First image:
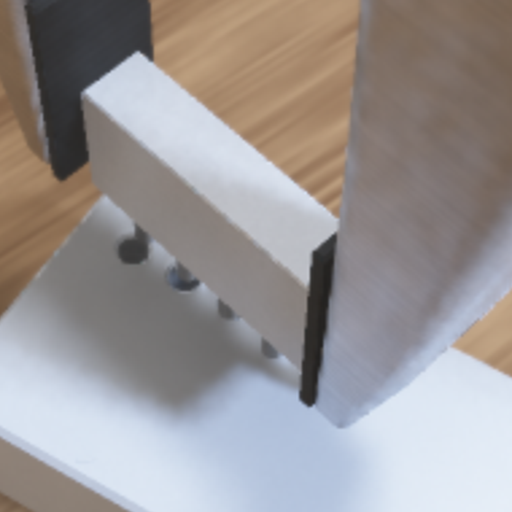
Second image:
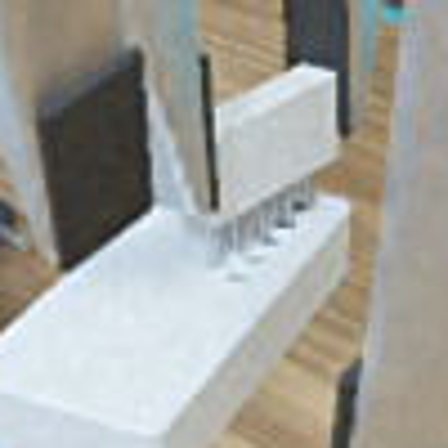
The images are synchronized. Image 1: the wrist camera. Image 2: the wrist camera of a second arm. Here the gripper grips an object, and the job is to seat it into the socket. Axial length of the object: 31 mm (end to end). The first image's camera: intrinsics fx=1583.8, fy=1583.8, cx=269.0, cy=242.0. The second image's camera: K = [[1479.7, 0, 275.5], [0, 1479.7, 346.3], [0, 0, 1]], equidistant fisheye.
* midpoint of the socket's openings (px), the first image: [236, 303]
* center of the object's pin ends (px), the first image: [230, 308]
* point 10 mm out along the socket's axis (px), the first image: [241, 259]
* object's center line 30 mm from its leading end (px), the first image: [230, 179]
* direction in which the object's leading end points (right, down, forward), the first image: [-0.02, 0.53, 0.85]
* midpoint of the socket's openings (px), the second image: [270, 240]
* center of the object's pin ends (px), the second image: [263, 236]
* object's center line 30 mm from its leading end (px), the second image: [256, 104]
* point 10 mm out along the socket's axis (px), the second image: [271, 198]
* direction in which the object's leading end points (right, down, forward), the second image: [0.04, 0.85, 0.53]
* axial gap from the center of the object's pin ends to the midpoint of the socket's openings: 1 mm
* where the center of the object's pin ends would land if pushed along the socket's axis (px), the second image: [263, 238]
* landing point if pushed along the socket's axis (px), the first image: [230, 311]

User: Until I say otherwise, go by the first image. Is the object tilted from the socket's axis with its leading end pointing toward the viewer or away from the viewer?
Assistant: away

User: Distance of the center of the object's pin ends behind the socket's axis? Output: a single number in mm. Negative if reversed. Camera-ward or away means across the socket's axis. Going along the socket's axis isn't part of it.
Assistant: -1

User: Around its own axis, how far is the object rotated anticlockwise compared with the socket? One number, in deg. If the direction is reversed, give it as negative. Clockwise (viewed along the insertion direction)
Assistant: -15

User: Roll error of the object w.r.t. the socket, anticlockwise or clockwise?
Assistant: clockwise

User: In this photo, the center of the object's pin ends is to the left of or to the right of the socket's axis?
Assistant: left

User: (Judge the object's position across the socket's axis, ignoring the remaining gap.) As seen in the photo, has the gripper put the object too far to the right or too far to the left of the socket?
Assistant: It has put it too far to the left.

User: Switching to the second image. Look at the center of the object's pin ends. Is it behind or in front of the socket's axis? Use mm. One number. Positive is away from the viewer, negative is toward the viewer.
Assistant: 1

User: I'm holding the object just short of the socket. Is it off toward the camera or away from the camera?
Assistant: It's off away from the camera.

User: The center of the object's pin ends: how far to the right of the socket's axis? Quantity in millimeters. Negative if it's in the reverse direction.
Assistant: -1

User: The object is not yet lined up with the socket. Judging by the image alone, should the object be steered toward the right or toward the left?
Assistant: Toward the right
